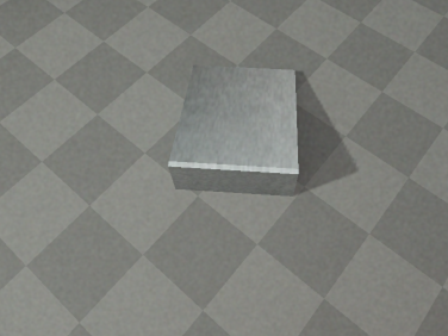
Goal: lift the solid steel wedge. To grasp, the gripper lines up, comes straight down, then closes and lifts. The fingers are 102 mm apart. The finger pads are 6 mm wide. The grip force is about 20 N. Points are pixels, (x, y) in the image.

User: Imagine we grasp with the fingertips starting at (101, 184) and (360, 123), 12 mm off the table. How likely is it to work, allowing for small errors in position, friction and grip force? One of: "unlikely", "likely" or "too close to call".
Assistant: likely
